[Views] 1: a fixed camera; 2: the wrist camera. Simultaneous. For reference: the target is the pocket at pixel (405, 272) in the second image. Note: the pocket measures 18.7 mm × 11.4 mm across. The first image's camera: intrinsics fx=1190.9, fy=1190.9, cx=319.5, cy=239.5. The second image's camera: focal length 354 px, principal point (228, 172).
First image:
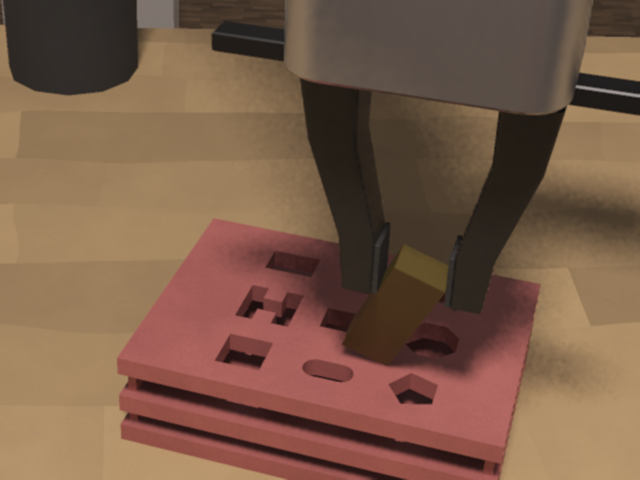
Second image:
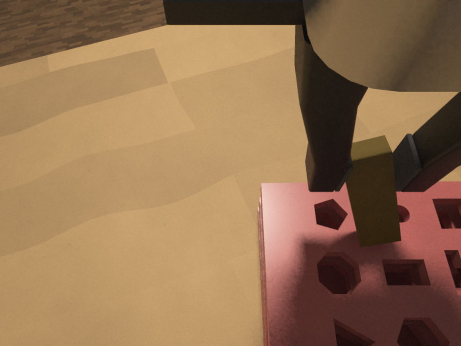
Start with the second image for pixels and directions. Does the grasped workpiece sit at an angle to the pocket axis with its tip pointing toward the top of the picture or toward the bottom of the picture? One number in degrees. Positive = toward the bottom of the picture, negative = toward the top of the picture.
18.0
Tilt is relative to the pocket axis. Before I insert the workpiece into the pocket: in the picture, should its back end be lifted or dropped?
Dropped
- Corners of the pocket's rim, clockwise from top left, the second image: (381, 259), (423, 259), (430, 285), (387, 285)
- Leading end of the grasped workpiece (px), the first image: (368, 344)
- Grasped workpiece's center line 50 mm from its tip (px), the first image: (421, 271)
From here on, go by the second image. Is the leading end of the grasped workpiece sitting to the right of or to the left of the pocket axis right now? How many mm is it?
Left, 10.5 mm
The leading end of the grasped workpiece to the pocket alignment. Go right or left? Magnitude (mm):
Right, 10.5 mm
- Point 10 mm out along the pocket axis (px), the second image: (415, 265)
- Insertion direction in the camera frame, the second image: [0.02, 0.50, 0.87]
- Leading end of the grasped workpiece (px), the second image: (378, 235)
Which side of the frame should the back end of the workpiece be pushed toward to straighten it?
Right
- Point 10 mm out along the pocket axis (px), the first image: (351, 299)
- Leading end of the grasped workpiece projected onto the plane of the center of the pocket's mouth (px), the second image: (374, 239)
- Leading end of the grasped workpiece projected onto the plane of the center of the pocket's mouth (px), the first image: (367, 354)
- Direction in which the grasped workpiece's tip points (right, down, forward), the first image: [-0.29, 0.51, 0.81]
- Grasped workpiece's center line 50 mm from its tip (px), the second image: (364, 154)
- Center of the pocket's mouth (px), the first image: (349, 322)
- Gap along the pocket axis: 4.4 mm
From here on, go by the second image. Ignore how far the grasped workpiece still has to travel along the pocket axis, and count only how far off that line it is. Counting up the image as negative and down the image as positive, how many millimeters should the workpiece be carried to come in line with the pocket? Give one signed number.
+15.2 mm
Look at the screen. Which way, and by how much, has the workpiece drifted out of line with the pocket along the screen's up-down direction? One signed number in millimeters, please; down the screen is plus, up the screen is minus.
-15.2 mm
